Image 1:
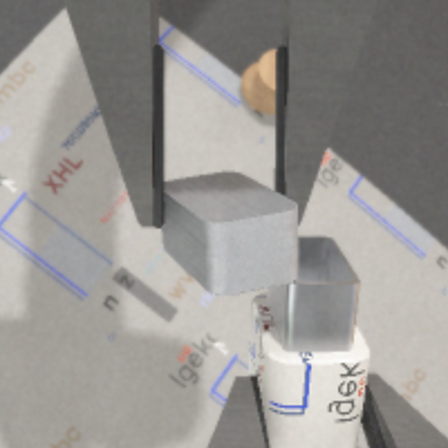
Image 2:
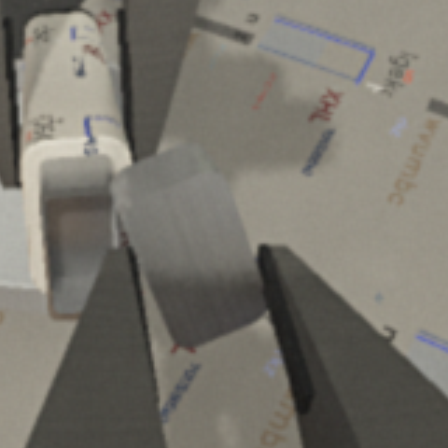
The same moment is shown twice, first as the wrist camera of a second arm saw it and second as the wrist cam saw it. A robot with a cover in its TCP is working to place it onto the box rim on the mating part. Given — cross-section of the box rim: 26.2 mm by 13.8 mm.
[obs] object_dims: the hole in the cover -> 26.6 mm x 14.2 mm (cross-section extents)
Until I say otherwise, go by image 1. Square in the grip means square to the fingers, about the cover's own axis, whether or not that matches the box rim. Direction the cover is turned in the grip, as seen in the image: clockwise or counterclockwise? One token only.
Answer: counterclockwise

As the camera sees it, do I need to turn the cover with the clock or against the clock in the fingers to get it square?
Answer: with

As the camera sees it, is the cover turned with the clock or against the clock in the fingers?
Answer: against

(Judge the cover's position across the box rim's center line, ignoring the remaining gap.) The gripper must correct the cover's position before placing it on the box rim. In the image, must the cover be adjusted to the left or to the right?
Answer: To the right

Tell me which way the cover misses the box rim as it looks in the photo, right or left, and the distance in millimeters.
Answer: Left, 16.2 millimeters

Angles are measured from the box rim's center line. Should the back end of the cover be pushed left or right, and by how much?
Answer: Right, 4°

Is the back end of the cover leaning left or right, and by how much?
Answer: Left, 4°

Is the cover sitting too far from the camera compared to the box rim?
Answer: No

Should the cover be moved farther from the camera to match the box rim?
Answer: Yes

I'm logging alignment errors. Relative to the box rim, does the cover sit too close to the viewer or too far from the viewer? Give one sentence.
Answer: It sits too close to the viewer.

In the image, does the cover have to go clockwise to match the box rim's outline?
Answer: Yes.

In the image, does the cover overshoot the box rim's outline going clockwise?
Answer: No.
